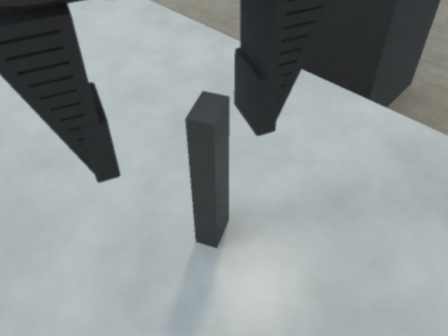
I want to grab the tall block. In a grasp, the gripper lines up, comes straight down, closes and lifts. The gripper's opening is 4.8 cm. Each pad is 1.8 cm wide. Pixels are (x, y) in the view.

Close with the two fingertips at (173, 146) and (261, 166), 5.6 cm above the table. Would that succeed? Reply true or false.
true
